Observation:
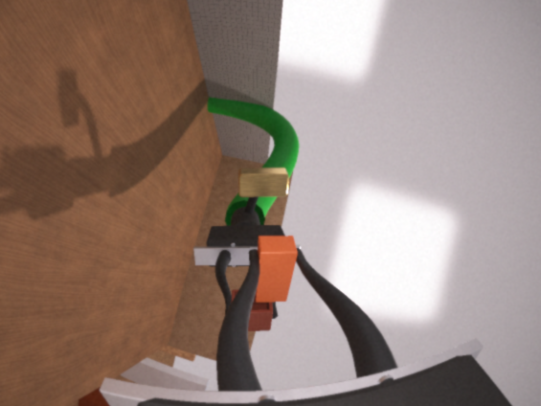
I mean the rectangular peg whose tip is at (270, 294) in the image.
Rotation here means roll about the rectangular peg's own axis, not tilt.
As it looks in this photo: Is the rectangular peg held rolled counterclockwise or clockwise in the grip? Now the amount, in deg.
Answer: clockwise, 0.1°

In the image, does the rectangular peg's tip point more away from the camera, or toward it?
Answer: away
